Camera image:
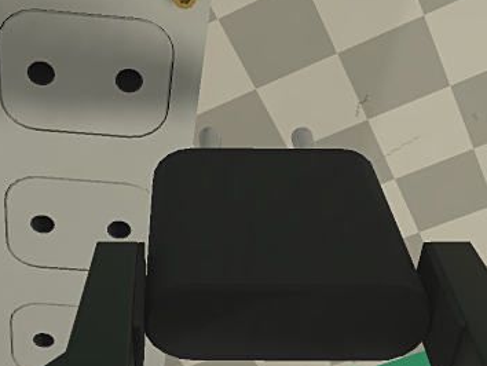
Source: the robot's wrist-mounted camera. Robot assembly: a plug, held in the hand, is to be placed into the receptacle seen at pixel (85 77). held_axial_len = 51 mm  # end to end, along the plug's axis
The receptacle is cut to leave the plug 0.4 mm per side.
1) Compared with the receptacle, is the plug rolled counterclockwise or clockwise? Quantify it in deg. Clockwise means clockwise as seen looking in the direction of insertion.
Counterclockwise, 5 degrees
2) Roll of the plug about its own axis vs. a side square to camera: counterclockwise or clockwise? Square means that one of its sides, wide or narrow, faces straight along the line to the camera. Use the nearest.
Clockwise
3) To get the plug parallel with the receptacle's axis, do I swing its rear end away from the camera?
Yes
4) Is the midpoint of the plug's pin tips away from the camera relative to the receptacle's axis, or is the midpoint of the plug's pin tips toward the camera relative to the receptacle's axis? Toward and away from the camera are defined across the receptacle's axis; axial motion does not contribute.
Away
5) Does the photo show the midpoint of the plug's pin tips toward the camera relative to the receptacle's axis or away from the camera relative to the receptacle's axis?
Away
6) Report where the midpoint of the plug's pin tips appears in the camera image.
[255, 134]
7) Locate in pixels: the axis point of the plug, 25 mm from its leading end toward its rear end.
[268, 210]
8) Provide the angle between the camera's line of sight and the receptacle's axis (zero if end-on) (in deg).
30 degrees
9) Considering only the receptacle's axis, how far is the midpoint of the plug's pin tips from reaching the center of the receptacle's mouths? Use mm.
11.7 mm
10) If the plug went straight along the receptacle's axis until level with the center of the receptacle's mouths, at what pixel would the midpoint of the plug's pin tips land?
[250, 104]
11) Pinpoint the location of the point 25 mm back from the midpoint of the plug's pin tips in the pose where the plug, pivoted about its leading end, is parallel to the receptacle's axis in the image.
[268, 214]
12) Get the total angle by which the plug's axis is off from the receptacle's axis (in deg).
2 degrees
